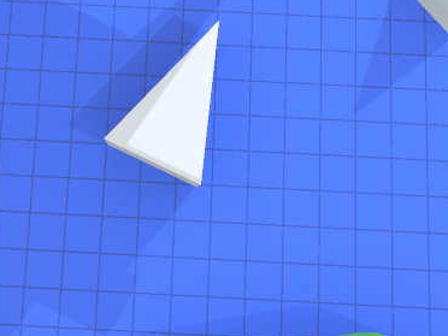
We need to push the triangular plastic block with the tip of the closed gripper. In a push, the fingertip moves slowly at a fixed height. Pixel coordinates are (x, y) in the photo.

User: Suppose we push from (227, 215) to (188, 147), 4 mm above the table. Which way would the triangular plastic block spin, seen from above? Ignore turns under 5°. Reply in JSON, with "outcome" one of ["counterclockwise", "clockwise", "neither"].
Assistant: {"outcome": "clockwise"}
